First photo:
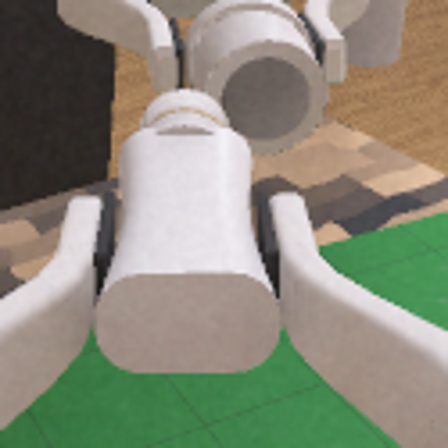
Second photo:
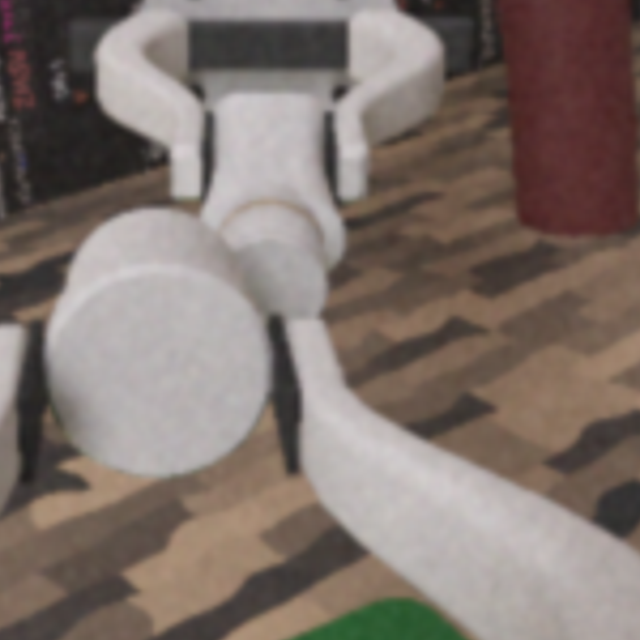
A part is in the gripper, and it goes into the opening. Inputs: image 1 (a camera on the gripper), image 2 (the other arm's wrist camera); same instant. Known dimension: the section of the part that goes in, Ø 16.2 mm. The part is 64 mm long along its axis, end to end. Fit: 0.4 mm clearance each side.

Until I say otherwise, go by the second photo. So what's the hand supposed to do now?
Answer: Tilt the part's tail end 6° left and 5° to the far side, pivoting on its tip. Shift the part 15.5 mm left and 4.4 mm to the near side. Then slide it straight in.
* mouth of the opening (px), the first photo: (266, 99)
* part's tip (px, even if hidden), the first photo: (184, 130)
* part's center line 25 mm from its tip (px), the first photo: (185, 187)
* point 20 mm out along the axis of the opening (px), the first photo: (287, 148)
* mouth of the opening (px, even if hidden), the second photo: (156, 292)
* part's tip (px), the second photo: (270, 289)
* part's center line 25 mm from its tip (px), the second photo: (269, 213)
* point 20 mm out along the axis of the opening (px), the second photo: (154, 238)
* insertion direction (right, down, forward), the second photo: [0.01, 0.20, -0.98]
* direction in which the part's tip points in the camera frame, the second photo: [-0.09, 0.29, -0.95]
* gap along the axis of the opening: 5.9 mm
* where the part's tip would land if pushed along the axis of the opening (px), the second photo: (274, 306)
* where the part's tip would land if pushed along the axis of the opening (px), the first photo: (181, 116)

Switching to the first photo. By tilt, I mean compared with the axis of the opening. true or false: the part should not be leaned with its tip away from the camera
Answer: true

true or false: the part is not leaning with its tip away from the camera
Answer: false

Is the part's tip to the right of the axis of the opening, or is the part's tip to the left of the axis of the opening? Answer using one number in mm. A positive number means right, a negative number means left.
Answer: -16.0

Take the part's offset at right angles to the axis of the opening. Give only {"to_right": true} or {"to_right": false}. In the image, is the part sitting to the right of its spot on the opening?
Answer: {"to_right": false}
